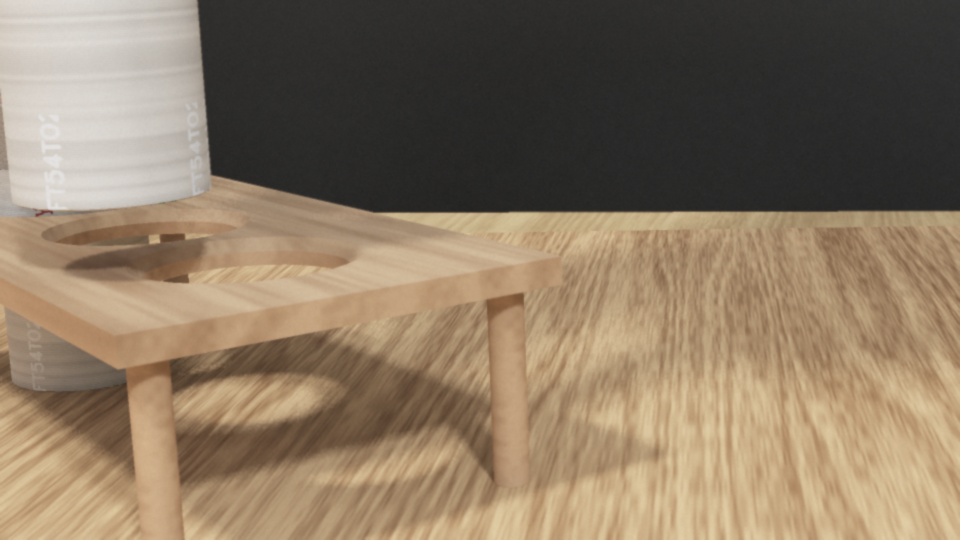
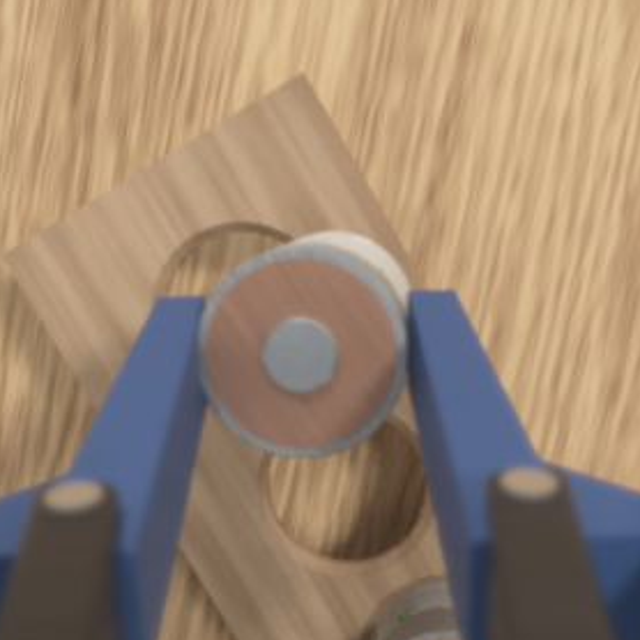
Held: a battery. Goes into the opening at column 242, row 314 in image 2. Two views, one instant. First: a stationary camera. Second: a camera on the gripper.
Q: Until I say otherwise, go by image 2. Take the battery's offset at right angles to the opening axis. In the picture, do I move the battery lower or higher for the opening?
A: Move it lower in the picture.
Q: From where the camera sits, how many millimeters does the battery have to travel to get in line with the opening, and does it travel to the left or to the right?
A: 16.7 mm, to the left
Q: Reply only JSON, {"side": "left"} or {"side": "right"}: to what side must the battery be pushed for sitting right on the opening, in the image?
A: {"side": "left"}
